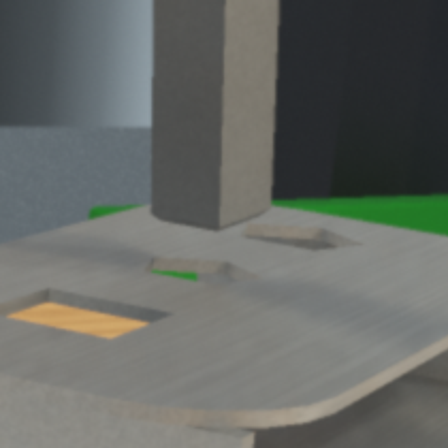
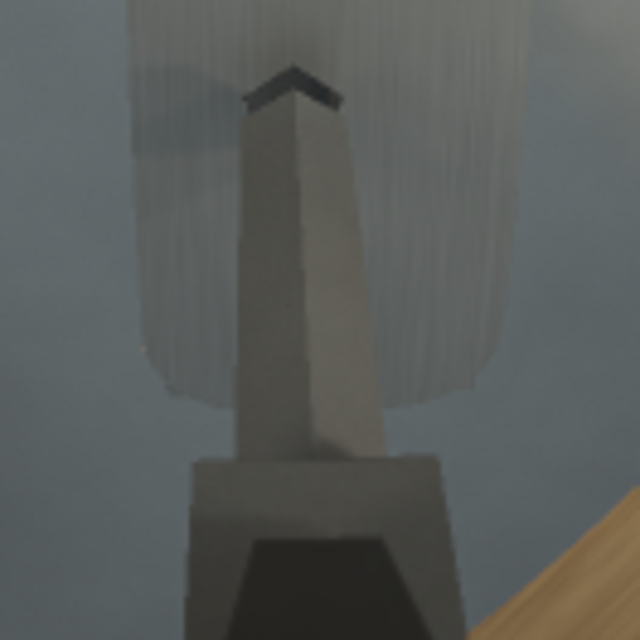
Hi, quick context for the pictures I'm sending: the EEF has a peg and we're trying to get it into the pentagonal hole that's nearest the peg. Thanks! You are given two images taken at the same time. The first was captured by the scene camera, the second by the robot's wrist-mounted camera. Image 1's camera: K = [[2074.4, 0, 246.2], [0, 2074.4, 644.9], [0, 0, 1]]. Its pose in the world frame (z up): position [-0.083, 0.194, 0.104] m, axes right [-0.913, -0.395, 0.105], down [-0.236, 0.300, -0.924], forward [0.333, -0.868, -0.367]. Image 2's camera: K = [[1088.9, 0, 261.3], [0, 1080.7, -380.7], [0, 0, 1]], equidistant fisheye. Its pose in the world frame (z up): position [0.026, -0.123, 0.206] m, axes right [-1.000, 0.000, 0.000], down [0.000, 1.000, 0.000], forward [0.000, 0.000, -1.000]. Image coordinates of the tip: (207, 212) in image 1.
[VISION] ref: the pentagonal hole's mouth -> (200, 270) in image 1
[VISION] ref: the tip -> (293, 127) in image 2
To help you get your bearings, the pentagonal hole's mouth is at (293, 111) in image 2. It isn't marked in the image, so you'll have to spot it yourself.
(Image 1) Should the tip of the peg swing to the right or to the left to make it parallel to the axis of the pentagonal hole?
Left

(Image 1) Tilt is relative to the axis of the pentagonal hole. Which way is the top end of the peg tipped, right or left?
It's tipped left.

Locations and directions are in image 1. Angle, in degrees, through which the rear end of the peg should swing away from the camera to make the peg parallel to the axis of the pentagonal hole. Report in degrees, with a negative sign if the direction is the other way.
10.2

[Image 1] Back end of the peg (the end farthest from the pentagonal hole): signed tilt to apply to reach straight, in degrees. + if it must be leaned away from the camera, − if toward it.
10.2°

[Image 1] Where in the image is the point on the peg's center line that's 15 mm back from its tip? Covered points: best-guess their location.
(209, 95)

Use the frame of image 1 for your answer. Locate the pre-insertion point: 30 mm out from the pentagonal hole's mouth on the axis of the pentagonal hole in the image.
(223, 26)

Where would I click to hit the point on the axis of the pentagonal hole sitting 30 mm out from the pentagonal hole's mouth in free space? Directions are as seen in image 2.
(299, 209)

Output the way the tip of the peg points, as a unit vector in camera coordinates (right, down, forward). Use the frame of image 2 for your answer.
[0.00, -0.19, 0.98]

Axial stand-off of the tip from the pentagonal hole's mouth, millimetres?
7.2 mm

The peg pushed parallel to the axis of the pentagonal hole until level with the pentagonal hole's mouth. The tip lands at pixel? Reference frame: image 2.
(292, 106)

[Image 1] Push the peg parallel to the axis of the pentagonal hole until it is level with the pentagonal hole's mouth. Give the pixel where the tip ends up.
(201, 269)

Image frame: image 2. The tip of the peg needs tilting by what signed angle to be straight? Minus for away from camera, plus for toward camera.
-10.9°
